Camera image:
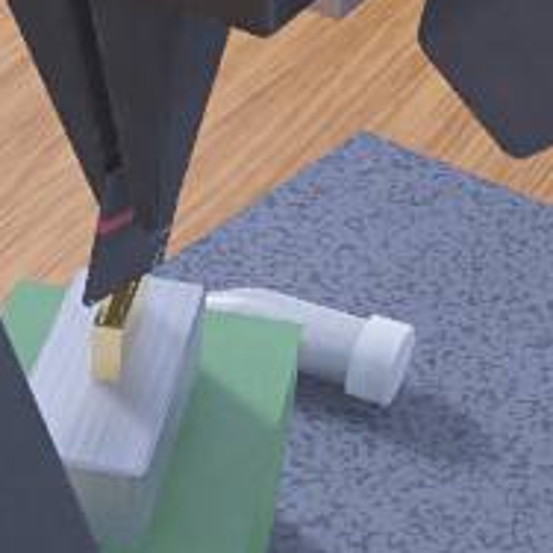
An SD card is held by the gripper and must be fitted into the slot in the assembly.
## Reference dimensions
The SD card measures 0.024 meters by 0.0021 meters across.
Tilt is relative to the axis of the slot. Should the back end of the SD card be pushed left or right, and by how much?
Left, 7°
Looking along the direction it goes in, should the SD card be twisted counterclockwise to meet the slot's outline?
Yes.
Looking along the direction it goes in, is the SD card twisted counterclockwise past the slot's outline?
No.
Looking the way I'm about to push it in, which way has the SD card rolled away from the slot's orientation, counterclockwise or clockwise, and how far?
Clockwise, 28°.
